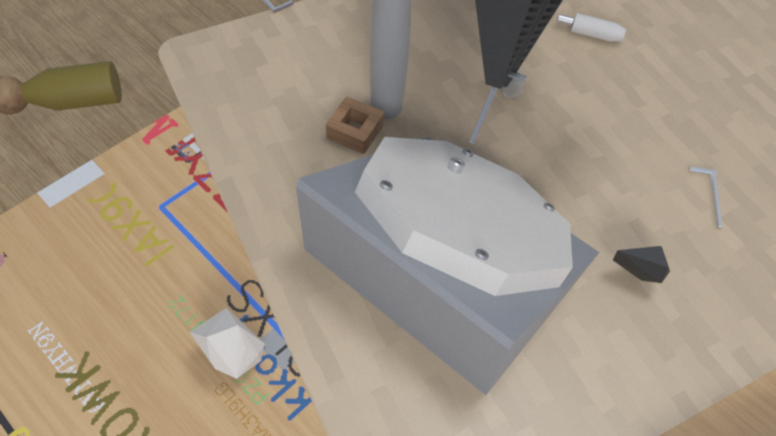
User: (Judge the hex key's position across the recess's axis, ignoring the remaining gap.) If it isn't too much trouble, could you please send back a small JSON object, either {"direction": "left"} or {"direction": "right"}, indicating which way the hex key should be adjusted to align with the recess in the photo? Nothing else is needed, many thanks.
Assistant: {"direction": "left"}
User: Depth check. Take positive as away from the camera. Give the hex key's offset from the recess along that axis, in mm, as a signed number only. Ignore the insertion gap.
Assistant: +7.8
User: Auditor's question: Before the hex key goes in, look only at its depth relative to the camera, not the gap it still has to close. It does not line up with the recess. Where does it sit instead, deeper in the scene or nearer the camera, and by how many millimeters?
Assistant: Deeper in the scene, 7.8 mm
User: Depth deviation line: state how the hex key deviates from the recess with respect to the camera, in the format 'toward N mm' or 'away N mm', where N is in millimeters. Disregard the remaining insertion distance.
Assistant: away 7.8 mm
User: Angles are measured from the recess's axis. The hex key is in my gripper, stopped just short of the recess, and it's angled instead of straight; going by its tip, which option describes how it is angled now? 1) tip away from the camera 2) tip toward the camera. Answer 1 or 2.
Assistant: 2
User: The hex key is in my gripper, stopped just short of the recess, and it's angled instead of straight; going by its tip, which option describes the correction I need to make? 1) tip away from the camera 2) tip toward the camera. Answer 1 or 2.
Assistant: 1
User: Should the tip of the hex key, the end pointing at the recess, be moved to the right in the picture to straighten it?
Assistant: No
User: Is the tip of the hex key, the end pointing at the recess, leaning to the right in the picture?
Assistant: Yes
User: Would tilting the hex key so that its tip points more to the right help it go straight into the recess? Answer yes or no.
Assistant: no
